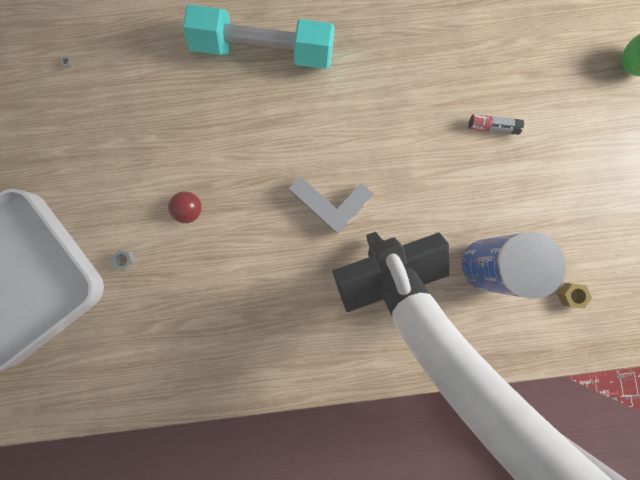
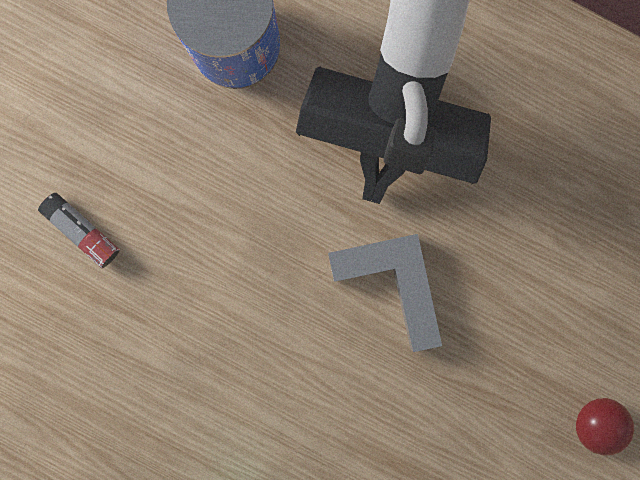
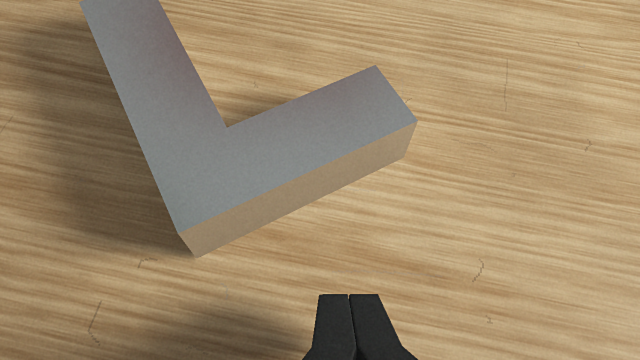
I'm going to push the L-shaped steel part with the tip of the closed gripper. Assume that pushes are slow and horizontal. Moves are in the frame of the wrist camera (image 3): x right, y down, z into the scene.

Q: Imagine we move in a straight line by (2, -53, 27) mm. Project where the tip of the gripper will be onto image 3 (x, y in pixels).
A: (348, 122)

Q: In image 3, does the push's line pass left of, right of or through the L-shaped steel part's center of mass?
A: Right of it

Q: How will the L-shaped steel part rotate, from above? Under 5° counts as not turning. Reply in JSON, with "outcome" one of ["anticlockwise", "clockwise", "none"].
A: {"outcome": "anticlockwise"}

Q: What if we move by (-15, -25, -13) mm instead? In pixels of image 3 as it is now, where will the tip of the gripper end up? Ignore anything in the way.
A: (284, 228)

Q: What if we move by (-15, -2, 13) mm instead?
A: (291, 301)

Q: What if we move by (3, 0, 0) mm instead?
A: (361, 321)
